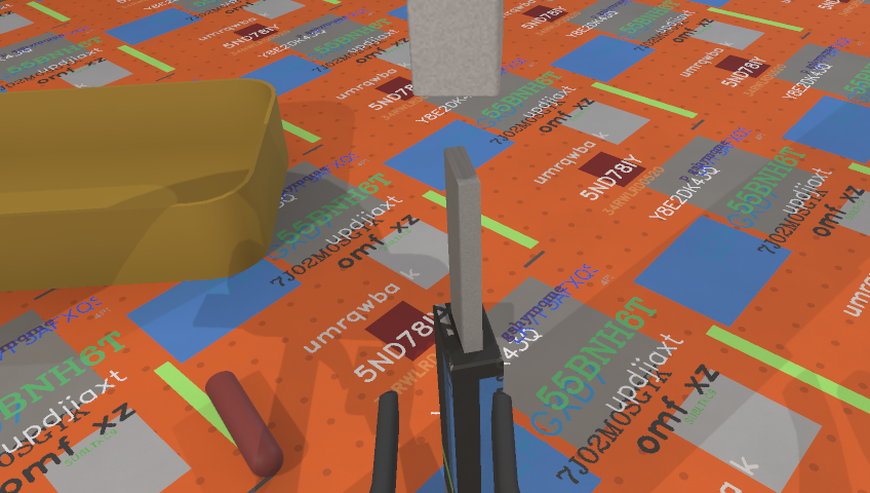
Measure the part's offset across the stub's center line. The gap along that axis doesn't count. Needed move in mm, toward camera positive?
-2.3 mm
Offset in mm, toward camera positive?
2.3 mm
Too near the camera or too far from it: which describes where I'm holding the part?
Too near the camera.
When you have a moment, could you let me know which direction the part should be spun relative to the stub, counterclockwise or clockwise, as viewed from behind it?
Counterclockwise
